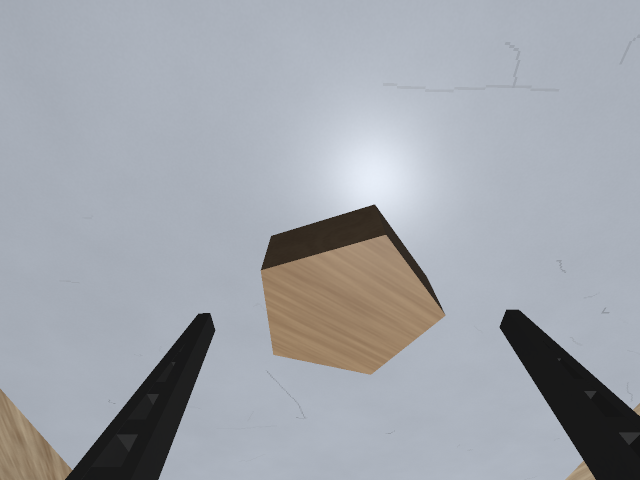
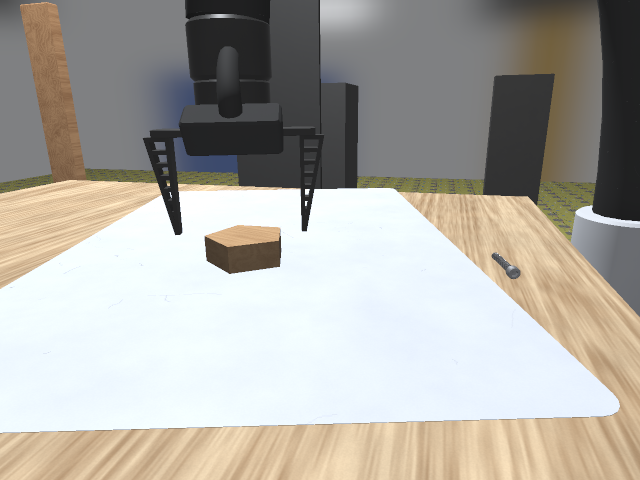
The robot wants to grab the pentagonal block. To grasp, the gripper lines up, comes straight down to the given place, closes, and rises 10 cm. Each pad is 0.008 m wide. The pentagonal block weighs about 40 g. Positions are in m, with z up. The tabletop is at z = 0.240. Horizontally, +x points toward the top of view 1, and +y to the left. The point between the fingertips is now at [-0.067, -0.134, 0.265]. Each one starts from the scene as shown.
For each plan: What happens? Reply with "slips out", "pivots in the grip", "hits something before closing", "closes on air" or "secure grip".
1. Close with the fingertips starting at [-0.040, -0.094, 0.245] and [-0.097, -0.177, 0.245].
secure grip
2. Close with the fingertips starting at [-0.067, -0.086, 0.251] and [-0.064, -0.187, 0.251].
secure grip
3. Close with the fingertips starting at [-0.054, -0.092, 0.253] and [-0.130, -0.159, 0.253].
slips out
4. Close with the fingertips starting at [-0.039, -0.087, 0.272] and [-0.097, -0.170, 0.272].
closes on air
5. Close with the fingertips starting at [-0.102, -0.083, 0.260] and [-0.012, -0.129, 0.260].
slips out
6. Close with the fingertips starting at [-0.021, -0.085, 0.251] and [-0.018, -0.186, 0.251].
closes on air
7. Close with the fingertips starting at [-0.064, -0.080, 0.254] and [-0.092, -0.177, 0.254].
secure grip
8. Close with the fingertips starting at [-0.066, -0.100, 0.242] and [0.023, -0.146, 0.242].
hits something before closing
